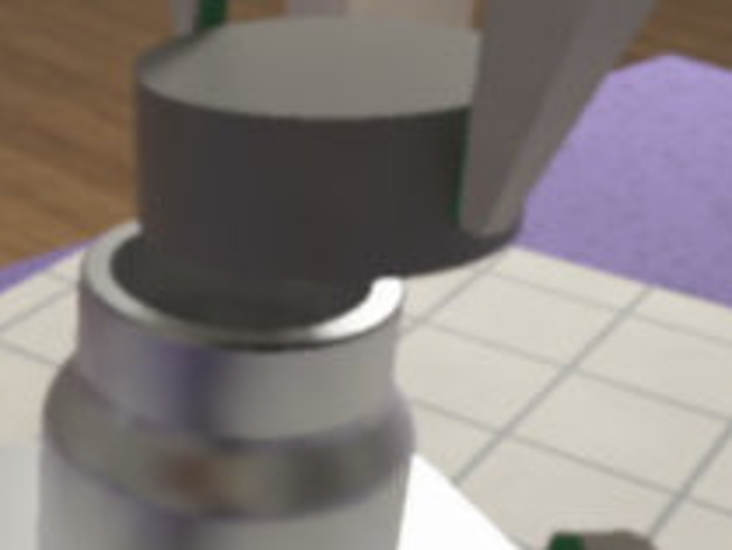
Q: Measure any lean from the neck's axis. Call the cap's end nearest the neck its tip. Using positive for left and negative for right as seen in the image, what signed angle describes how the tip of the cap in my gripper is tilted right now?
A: -4.6°
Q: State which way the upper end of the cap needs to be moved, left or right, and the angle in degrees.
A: Right, 4.6 degrees
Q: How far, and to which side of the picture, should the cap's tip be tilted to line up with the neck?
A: 4.6° to the left
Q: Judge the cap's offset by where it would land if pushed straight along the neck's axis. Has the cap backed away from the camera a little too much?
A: No
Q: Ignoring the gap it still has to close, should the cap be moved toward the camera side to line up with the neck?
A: No
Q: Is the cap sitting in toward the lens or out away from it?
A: in
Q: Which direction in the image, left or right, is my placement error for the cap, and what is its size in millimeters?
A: Right, 12 mm
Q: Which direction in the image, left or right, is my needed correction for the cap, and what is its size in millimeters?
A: Left, 12 mm
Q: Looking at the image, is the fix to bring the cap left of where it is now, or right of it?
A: The fix is to bring it left.
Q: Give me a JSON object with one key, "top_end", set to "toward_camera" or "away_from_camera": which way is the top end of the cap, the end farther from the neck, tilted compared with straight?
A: {"top_end": "away_from_camera"}
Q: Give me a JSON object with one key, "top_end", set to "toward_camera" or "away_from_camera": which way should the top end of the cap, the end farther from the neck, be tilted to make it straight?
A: {"top_end": "toward_camera"}
